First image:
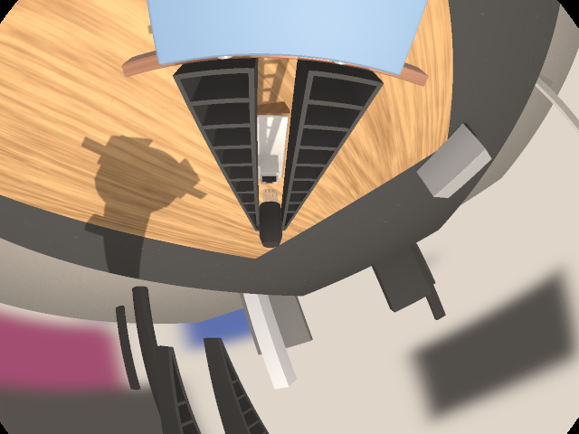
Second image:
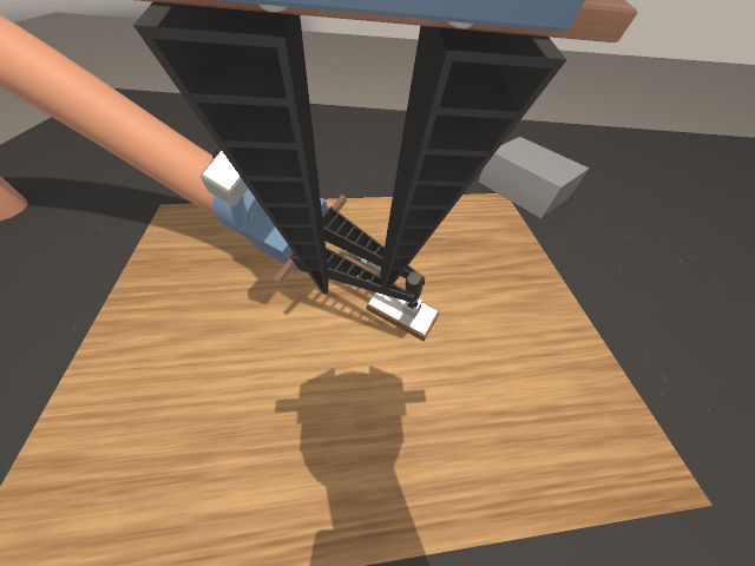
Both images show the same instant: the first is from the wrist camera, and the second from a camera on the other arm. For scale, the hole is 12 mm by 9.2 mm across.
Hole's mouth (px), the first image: (269, 178)
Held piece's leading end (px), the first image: (269, 191)
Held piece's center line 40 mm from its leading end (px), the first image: (270, 234)
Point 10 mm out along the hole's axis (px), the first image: (269, 188)
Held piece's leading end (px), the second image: (413, 298)
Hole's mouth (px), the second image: (412, 303)
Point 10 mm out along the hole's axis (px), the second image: (412, 299)
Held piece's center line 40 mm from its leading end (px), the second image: (414, 282)
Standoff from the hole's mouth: 13.3 mm
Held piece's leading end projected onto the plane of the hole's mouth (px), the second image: (412, 303)
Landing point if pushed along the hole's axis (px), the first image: (269, 178)
